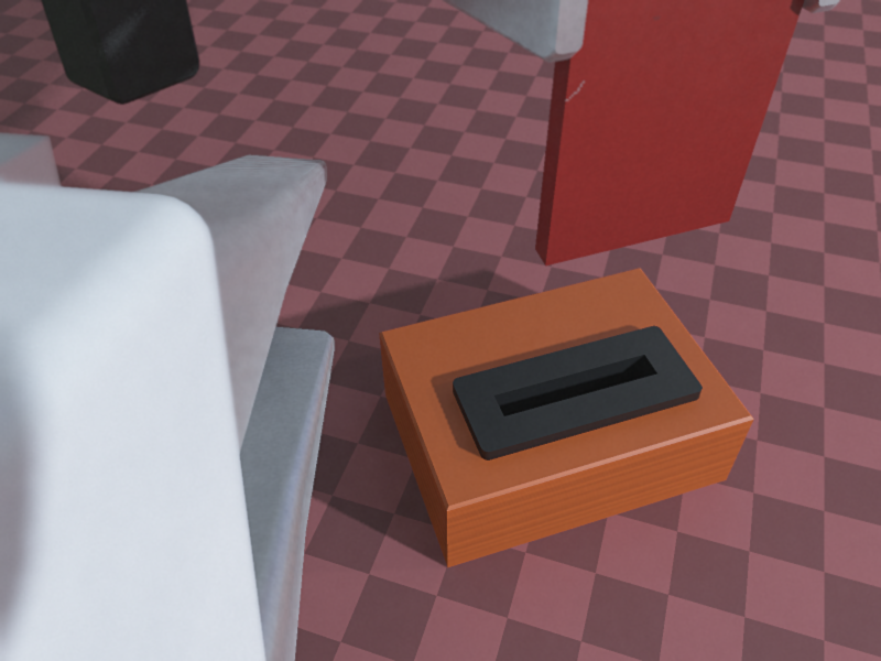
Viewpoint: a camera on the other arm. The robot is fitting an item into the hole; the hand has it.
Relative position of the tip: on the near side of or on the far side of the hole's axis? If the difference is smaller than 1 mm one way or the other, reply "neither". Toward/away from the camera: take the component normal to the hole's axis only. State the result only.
near side
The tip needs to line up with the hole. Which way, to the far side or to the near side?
far side
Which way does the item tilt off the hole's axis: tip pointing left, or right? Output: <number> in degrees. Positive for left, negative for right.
1
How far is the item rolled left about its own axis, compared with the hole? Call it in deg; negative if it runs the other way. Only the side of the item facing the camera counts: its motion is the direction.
0
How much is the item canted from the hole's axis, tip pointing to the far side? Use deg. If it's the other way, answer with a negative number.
1
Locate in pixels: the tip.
[633, 235]
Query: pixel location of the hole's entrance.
[576, 384]
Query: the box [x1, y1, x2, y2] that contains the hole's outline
[494, 354, 657, 416]
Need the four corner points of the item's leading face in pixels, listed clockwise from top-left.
[534, 250], [715, 206], [729, 222], [545, 267]
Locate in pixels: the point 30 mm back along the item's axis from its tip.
[674, 52]
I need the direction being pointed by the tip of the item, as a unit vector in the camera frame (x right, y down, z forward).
[0.02, 0.67, 0.74]
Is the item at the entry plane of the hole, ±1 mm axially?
no
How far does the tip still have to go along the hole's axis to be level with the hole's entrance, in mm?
40 mm
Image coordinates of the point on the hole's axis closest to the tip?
[605, 220]
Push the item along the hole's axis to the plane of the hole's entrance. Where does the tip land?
[598, 399]
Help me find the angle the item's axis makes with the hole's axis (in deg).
1°
